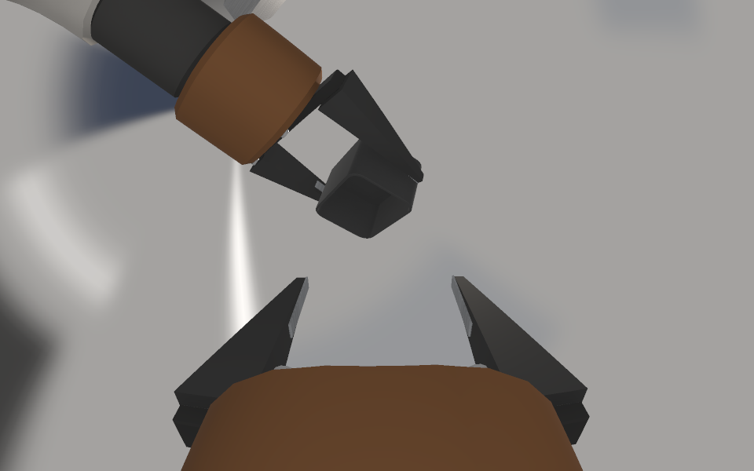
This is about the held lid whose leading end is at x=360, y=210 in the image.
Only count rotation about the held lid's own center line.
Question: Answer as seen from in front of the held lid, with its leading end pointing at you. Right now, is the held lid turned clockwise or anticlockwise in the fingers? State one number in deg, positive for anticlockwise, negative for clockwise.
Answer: 11

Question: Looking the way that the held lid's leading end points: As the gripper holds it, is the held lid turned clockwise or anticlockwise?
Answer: clockwise
